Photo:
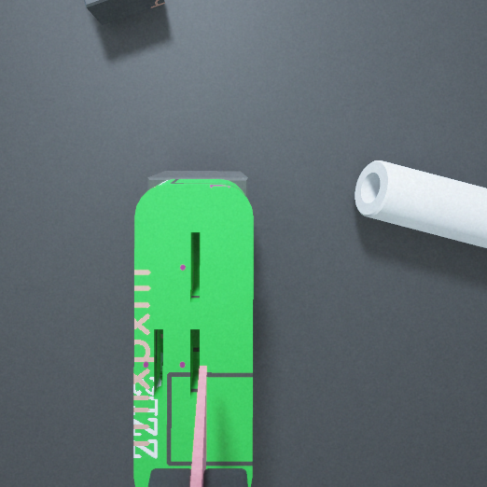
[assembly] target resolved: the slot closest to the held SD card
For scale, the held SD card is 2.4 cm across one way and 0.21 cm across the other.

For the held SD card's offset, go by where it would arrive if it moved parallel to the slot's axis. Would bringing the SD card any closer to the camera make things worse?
Yes
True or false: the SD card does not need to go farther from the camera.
False
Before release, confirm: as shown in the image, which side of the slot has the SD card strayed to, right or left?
Right
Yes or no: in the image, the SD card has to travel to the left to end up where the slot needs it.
Yes
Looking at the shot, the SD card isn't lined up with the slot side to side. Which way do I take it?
Left
